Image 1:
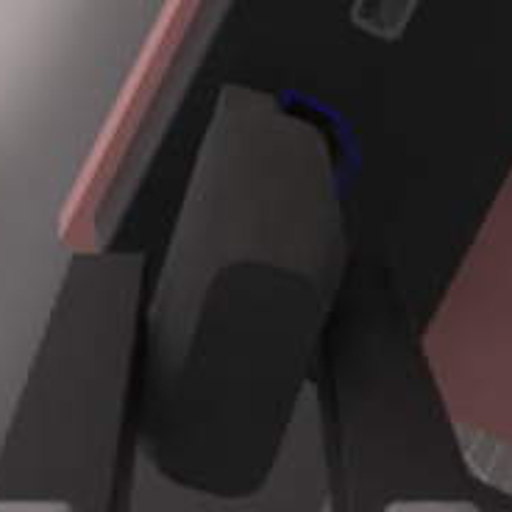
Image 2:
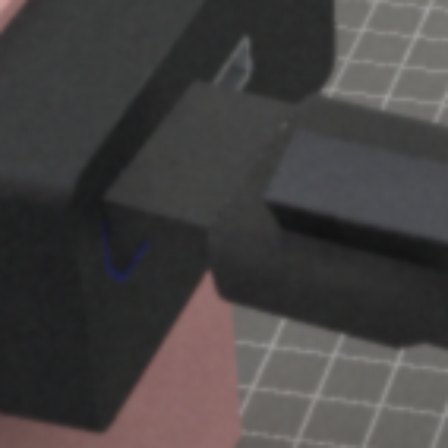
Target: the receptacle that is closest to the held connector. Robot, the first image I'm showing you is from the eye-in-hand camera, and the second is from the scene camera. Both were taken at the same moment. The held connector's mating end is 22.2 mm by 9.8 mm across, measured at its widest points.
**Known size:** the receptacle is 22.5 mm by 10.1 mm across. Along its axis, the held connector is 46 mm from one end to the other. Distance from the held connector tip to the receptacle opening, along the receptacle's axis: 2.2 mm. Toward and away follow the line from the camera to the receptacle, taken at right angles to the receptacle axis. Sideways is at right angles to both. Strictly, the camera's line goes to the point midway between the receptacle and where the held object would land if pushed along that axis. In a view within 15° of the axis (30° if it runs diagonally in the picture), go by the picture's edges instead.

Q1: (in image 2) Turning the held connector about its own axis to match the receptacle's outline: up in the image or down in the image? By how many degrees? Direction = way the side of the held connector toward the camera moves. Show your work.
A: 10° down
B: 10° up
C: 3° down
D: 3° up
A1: Across its tip, its midline runs from (109, 226) to (200, 107)
Matched to the receptacle, that would run from (106, 214) to (203, 119)
So it's rolled about 10° down in the image
Final answer: B

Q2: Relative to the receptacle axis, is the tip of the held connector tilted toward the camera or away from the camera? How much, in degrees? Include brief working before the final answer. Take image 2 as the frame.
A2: Tip at (156, 165)
10 mm back along its center line: (225, 183)
If it were straight, that would be at (231, 178)
The difference has a component of 4.2 px toward the camera
At about 2.68 px/mm, that's 4.2 / 2.68 = 1.6 mm
Its rear end leans asin(1.6 / 10) = 9° that way, so its tip points away from the camera
Final answer: Away, 9°

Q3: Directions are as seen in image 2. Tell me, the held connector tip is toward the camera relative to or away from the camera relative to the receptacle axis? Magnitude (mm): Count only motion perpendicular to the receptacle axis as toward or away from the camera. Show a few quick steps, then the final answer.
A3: Image 2: tip at (156, 165), receptacle at (144, 206)
Image 1: tip at (236, 179), receptacle at (285, 197)
Let g be the gap along the axis, d the offset away from image 2's camera, and s the offset downward in image 2
s ≈ -5.3 mm
In image 2 it looks 0.5 mm out along the axis: 0.94 g + 0.35 d = 0.5
In image 1 it looks -3.8 mm across the axis (right is positive): 0.99 d - 0.1 s = -3.8
Solving: g = 2.2 mm, d = -4.4 mm
Final answer: Toward, 4.4 mm

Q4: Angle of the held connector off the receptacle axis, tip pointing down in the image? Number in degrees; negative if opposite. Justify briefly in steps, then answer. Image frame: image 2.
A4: Tip at (156, 165)
10 mm back along its center line: (225, 183)
If it were straight, that would be at (231, 178)
The difference has a component of 6.2 px down in the image
At about 8.1 px/mm, that's 6.2 / 8.1 = 0.8 mm
Its rear end leans asin(0.8 / 10) = 5° that way, so its tip points up in the image
Final answer: -5

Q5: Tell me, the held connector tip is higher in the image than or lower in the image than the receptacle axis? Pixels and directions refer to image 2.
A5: Higher

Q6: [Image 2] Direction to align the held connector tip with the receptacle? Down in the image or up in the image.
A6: Down
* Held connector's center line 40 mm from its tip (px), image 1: (239, 345)
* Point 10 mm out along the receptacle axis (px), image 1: (299, 220)
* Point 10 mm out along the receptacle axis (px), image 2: (219, 219)
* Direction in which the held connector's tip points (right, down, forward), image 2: [-0.92, -0.22, 0.34]
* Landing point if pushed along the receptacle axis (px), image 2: (139, 162)
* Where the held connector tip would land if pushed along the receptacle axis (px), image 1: (234, 174)

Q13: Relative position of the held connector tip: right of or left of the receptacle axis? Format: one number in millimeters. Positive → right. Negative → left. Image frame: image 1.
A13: -4.1

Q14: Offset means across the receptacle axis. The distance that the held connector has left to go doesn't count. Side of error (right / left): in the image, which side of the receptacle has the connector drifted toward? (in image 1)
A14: Left
